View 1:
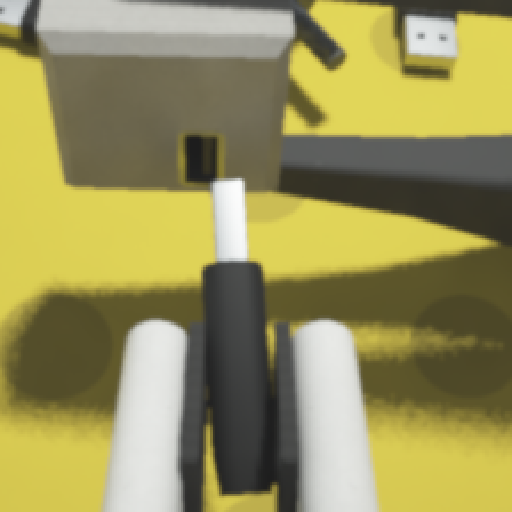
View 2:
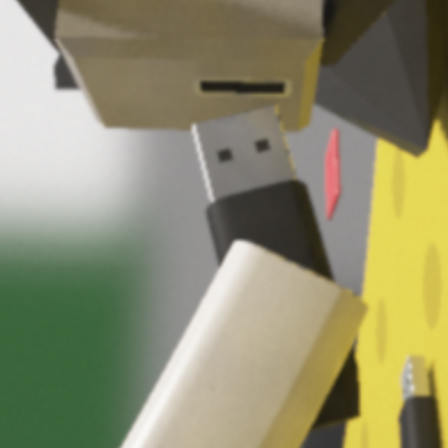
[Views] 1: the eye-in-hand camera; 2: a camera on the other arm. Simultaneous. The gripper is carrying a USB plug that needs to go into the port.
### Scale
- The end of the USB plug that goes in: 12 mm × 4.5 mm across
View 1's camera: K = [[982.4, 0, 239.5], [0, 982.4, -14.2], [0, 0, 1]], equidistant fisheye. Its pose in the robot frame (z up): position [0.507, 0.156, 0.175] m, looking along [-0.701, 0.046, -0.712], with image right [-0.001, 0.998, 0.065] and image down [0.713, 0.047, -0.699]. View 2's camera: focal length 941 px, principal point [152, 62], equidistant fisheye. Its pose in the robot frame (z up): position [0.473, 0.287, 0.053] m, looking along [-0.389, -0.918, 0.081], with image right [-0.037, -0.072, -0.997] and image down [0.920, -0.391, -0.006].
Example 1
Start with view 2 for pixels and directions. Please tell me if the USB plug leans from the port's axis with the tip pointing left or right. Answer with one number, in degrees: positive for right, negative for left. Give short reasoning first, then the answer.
Tip at [234, 119]
30 mm back along its center line: [289, 323]
If it were straight, that would be at [226, 332]
The difference has a component of 62.1 px right
At about 7.61 px/mm, that's 62.1 / 7.61 = 8.2 mm
Its rear end leans asin(8.2 / 30) = 16° that way, so its tip points left
=> -16
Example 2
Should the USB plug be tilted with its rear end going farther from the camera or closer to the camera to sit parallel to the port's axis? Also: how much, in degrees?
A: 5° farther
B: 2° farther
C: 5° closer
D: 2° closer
A
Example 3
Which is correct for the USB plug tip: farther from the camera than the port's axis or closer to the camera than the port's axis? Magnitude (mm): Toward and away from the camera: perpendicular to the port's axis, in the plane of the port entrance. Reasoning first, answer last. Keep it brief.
View 2: tip at [234, 119], port at [242, 87]
View 1: tip at [227, 192], port at [201, 160]
Let g be the gap along the axis, d the offset away from view 2's camera, and s the offset to the right in view 2
s ≈ -1.0 mm
In view 2 it looks 4.7 mm out along the axis: 0.93 g + 0.37 d = 4.7
In view 1 it looks 3.9 mm across the axis (right is positive): -1.0 d - 0.01 s = 3.9
Solving: g = 6.6 mm, d = -3.9 mm
=> 3.9 mm closer
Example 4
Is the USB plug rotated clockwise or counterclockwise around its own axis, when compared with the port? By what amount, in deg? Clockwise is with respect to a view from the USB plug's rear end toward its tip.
2° counterclockwise
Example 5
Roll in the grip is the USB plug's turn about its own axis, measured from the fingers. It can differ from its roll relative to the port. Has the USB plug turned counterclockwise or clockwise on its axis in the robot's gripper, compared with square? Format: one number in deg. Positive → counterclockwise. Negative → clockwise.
-1
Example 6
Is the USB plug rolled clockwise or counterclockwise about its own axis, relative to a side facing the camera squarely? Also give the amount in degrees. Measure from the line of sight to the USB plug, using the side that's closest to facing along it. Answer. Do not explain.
3° clockwise
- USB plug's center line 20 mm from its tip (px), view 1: [235, 325]
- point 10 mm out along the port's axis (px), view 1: [199, 215]
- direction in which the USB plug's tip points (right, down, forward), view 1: [-0.06, -0.87, 0.50]
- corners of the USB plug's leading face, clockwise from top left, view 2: [191, 124], [275, 102], [276, 115], [195, 136]
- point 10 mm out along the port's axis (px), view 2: [240, 151]
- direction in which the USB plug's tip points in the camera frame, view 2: [-0.21, -0.86, 0.47]
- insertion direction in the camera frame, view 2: [0.06, -0.92, 0.39]
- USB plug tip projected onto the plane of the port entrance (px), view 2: [235, 76]
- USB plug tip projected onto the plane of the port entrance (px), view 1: [227, 157]
